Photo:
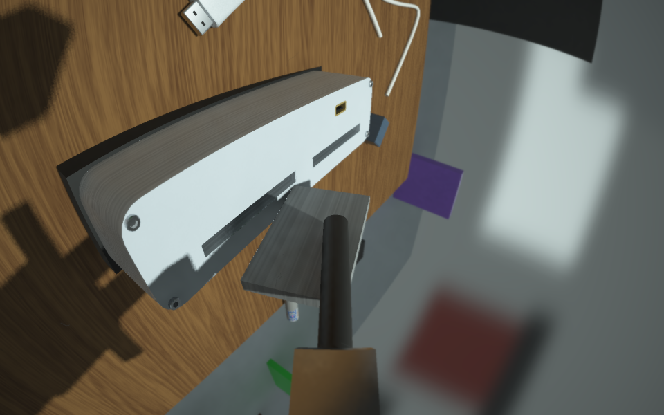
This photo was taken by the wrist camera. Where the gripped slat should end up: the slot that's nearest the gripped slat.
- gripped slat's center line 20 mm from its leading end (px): (312, 237)
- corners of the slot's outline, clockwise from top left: (201, 245), (295, 170), (296, 181), (206, 257)
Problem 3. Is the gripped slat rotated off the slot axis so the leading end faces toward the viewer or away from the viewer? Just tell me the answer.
toward
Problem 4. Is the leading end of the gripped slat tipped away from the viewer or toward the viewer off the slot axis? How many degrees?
10° toward
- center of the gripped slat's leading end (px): (271, 230)
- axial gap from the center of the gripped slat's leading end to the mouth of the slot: 9.0 mm
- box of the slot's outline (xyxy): [201, 170, 296, 257]
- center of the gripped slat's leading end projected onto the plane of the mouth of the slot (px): (257, 223)
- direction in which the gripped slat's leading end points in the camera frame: [-0.97, -0.15, 0.18]
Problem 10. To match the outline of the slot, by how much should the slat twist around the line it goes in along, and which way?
Clockwise, 2°.
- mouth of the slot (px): (255, 208)
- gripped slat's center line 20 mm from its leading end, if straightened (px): (307, 245)
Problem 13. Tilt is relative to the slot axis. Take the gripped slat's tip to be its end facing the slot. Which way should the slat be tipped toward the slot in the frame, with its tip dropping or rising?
rising
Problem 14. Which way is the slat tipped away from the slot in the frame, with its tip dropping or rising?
dropping
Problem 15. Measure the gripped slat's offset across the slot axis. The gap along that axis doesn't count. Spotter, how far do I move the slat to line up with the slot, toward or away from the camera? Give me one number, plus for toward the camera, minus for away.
+5.9 mm
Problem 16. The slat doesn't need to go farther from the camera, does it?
No, it doesn't.
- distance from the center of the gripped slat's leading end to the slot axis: 8.6 mm
